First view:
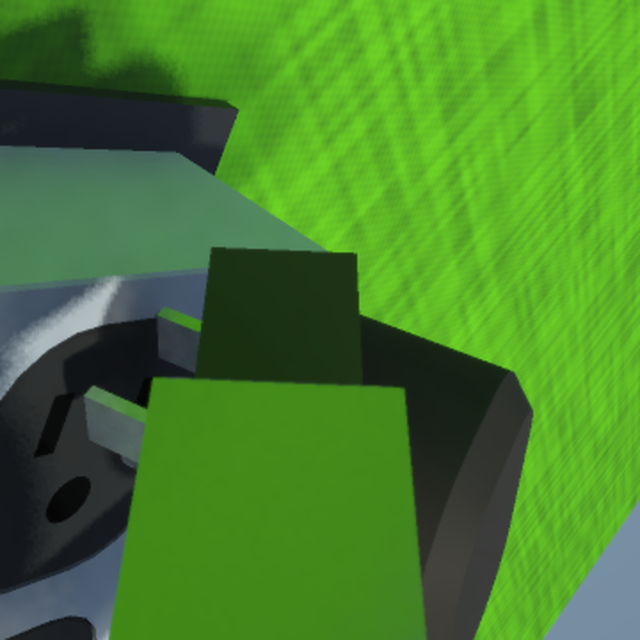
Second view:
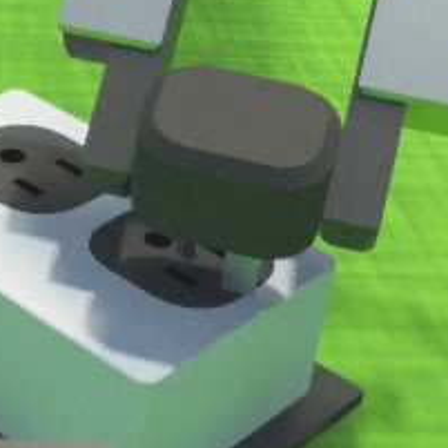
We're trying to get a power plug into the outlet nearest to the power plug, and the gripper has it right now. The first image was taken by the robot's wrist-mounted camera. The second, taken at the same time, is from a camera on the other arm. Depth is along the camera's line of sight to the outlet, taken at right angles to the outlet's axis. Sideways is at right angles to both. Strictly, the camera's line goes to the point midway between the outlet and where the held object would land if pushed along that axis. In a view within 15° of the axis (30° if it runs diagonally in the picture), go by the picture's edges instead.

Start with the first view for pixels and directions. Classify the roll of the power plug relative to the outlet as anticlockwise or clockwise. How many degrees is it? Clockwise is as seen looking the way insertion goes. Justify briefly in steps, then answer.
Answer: Across its leading end, its midline runs from (87, 451) to (164, 360)
Matched to the outlet, that would run from (89, 424) to (161, 385)
So it's rolled about 27° anticlockwise
Answer: anticlockwise, 27°
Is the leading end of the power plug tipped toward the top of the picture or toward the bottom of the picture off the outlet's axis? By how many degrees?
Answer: down, 16°
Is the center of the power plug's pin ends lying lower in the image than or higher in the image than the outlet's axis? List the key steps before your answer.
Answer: Leading end at (127, 403), outlet at (85, 454)
Gap along the axis ≈ 3.1 mm
Pushed straight in, it lands at (109, 387)
Its miss has a component of 65.7 px toward the top of the picture
Scale that way ≈ 9.72 px/mm
Offset = 65.7 / 9.72 = 6.8 mm
Answer: higher
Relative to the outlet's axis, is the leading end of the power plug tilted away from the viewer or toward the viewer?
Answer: toward
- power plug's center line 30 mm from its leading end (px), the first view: (389, 521)
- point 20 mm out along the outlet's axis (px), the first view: (207, 574)
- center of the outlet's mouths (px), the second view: (181, 252)
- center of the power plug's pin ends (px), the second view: (218, 259)
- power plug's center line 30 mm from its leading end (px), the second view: (235, 152)
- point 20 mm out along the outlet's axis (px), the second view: (195, 165)
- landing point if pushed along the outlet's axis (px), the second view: (215, 272)
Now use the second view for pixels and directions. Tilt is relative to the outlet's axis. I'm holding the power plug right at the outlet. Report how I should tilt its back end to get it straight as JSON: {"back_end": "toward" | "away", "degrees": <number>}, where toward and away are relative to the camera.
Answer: {"back_end": "away", "degrees": 17}
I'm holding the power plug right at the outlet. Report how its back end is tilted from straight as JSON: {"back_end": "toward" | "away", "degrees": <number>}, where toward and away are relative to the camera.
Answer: {"back_end": "toward", "degrees": 17}
